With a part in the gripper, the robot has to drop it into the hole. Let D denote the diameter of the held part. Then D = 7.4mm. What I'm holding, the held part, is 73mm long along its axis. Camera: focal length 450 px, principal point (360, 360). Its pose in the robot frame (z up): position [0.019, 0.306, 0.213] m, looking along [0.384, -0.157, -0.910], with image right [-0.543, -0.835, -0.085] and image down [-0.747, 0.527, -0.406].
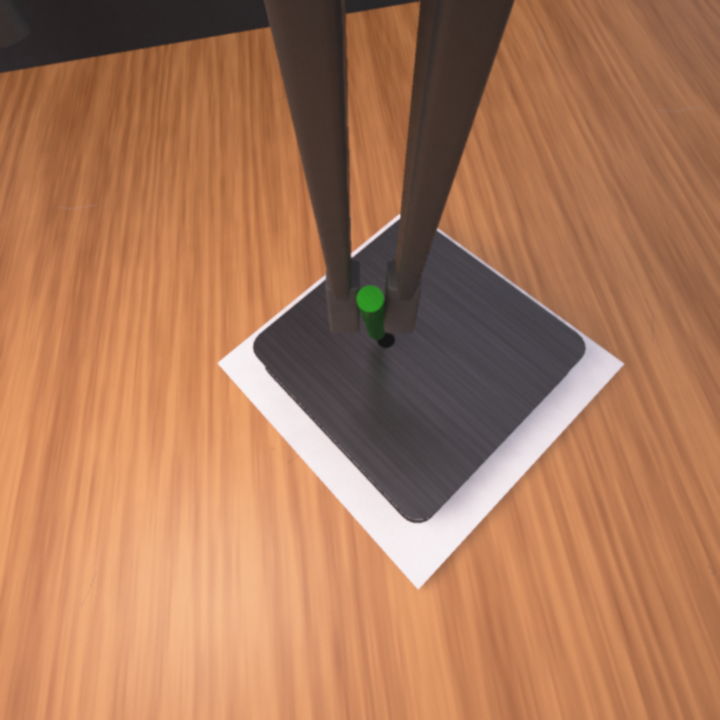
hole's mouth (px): (386, 339)
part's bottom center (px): (376, 331)
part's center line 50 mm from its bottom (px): (372, 312)
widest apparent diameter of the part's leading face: 17 px
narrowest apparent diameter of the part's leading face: 17 px
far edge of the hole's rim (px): (385, 331)
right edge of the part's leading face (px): (385, 330)
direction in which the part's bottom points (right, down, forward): [0.06, 0.06, 1.00]
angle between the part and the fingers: 24°
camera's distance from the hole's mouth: 20.7 cm
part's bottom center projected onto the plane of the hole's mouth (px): (377, 341)
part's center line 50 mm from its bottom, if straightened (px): (369, 262)
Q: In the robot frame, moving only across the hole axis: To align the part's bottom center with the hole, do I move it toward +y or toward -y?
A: -y
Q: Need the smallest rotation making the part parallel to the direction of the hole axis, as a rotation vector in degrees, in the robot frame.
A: [10, 18, 0]
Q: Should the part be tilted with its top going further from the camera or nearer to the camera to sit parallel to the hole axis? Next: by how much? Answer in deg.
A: further, 21°
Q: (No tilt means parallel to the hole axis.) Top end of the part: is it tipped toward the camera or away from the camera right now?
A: toward
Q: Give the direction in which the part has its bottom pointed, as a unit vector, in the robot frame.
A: [0.30, -0.18, -0.94]
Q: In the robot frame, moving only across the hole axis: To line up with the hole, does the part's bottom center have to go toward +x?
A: no
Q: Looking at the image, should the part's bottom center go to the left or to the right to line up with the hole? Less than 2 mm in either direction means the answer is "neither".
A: right
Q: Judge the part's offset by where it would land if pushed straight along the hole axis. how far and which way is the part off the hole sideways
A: 4 mm left
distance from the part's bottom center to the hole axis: 0.004 m
